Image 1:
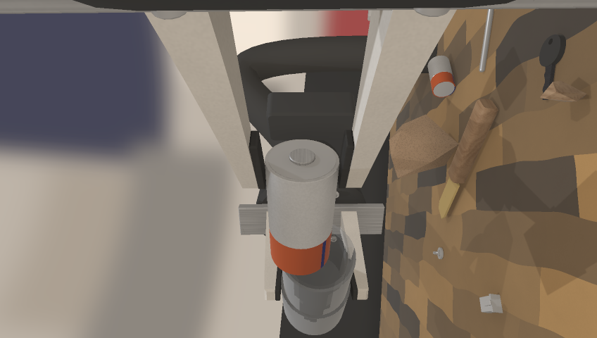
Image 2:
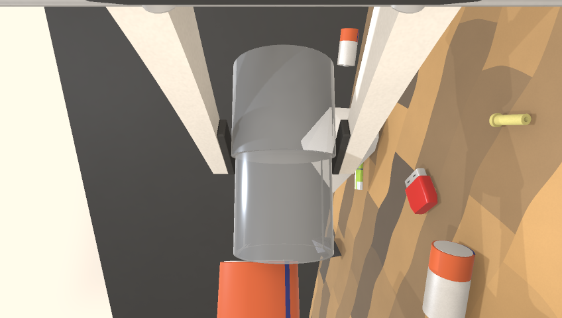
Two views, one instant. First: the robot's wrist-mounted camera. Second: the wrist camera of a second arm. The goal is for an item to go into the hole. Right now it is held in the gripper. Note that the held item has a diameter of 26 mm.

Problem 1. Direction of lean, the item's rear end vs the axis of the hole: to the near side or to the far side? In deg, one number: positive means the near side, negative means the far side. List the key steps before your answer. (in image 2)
Tip at (259, 260)
10 mm back along its center line: (259, 293)
If it were straight, that would be at (259, 291)
The difference has a component of 2.2 px to the near side
At about 1.03 px/mm, that's 2.2 / 1.03 = 2.1 mm
Its rear end leans asin(2.1 / 10) = 12° that way, so its tip points to the far side
Answer: 12

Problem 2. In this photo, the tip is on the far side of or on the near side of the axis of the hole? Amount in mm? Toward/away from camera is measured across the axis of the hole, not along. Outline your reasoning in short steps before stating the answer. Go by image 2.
Image 2: tip at (259, 260), hole at (283, 252)
Image 1: tip at (300, 250), hole at (318, 253)
Let g be the gap along the axis, d the offset away from image 2's camera, and s the offset to the right in image 2
s ≈ -8.2 mm
In image 2 it looks 2.7 mm out along the axis: 0.98 g - 0.19 d - 0.01 s = 2.7
In image 1 it looks 0.6 mm out along the axis: 0.43 g - 0.9 d + 0.08 s = 0.6
Solving: g = 2.6 mm, d = -0.1 mm
Answer: Near side, 0.1 mm

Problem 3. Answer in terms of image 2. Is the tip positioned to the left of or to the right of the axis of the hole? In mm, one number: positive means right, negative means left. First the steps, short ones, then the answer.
Tip at (259, 260), hole at (283, 252)
Gap along the axis ≈ 2.6 mm
Pushed straight in, it lands at (259, 252)
Its miss has a component of 24.1 px left
Scale that way ≈ 2.94 px/mm
Offset = 24.1 / 2.94 = 8.2 mm
Answer: -8.2

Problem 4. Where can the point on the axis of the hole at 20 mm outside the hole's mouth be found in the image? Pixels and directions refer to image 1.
(320, 231)

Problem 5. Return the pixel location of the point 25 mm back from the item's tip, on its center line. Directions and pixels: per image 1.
(301, 209)

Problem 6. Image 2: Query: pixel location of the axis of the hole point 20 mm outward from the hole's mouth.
(283, 314)

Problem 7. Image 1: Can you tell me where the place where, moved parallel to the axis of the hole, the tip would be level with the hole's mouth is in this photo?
(300, 252)
